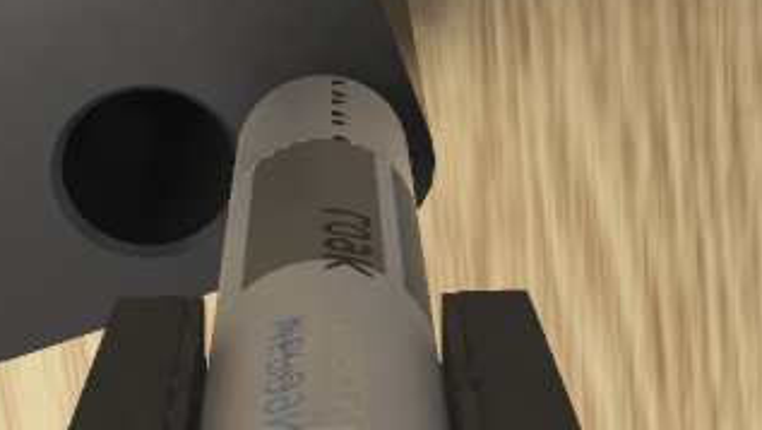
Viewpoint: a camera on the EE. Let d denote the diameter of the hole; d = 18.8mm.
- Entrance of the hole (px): (148, 173)
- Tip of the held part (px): (322, 154)
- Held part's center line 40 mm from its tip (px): (323, 352)
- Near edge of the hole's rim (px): (153, 94)
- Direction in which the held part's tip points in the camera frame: [-0.04, -0.19, 0.98]
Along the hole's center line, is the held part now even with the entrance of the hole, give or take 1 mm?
Yes
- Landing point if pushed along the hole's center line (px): (322, 150)
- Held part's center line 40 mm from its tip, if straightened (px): (328, 392)
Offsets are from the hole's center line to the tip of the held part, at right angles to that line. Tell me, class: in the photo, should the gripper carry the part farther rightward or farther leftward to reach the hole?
It should carry it farther leftward.
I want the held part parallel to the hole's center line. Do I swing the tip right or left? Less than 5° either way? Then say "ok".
ok
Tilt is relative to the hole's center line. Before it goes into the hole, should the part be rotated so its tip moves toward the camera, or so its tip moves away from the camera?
It should be rotated so its tip moves toward the camera.
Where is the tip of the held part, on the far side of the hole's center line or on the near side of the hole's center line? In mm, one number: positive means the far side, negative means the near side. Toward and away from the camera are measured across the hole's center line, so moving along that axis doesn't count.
-4.3
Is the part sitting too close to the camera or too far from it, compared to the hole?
Too close
